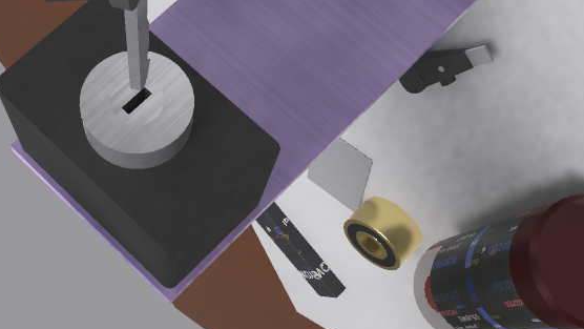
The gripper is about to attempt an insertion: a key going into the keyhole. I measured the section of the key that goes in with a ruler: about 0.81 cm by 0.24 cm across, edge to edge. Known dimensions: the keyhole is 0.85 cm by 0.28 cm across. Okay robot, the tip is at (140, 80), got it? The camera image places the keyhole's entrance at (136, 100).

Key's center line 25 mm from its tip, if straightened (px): (137, 11)
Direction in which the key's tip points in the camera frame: [0.01, 0.27, 0.96]
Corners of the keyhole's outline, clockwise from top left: (121, 107), (144, 87), (152, 93), (128, 114)
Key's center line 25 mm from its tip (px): (137, 11)
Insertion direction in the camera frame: [0.01, 0.27, 0.96]
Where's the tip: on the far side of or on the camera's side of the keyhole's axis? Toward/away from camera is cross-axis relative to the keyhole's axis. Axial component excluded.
Camera's side
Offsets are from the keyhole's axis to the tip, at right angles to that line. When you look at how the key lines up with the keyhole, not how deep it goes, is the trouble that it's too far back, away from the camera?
No
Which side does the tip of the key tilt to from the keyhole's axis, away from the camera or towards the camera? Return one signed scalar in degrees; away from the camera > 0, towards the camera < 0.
0
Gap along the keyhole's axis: 23.2 mm
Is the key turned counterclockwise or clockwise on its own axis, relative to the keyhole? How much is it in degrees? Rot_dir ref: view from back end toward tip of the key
Counterclockwise, 30°
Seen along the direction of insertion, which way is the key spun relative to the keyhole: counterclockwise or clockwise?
It's spun counterclockwise.
